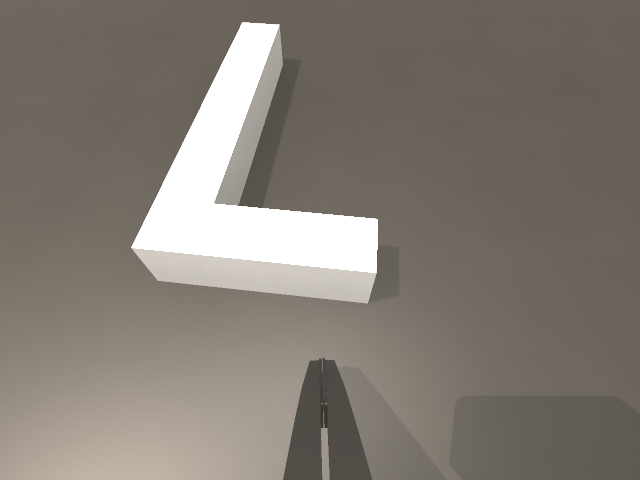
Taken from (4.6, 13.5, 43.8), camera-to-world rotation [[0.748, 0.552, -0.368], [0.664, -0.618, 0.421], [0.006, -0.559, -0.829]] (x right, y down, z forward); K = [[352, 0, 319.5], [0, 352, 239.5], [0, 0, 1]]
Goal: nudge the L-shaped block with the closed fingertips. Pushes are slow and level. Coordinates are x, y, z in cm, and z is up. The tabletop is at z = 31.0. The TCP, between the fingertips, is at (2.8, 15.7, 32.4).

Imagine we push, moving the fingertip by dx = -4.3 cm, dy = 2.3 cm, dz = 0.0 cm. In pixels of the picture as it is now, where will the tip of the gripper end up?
(278, 246)

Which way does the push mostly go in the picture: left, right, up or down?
up

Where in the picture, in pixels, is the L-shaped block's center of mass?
(244, 156)

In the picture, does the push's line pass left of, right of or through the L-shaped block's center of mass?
Through it

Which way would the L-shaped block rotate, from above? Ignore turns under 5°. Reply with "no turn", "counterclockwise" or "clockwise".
no turn
